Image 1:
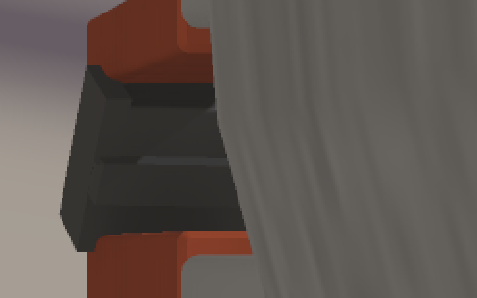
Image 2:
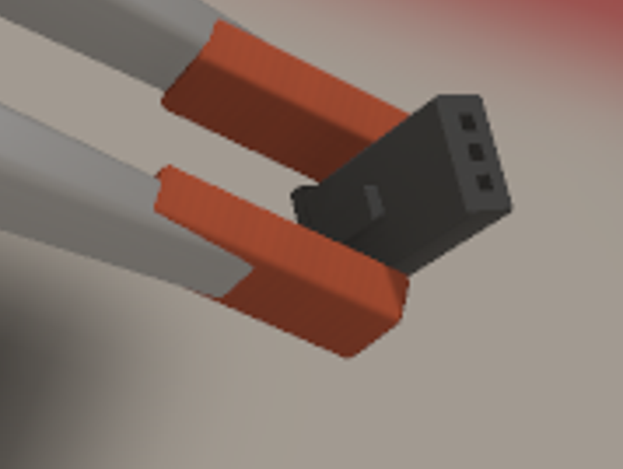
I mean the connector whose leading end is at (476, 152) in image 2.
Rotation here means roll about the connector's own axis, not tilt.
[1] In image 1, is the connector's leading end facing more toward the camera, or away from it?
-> Away

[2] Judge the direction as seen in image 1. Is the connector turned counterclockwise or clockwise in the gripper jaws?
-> Clockwise

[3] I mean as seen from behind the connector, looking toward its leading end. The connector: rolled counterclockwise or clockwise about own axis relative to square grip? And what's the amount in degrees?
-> 31° clockwise

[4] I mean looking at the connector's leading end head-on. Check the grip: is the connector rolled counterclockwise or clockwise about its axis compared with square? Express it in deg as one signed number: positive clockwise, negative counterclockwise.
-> -31
